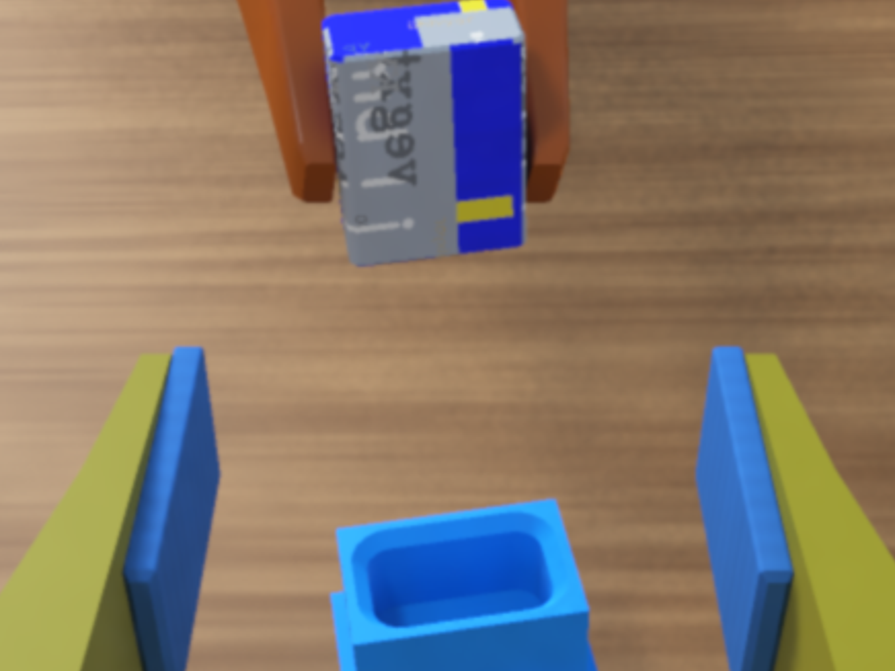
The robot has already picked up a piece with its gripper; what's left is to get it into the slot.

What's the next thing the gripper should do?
It's lined up and straight, so slide it straight in.
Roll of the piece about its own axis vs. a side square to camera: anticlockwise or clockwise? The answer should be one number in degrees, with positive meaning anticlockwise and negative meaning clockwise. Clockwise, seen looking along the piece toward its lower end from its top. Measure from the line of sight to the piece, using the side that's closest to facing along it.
7
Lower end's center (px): (433, 234)
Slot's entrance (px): (458, 568)
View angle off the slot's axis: 44°
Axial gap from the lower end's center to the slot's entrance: 56.0 mm
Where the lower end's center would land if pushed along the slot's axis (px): (452, 576)
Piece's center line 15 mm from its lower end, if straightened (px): (426, 116)
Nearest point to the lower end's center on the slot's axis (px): (440, 226)
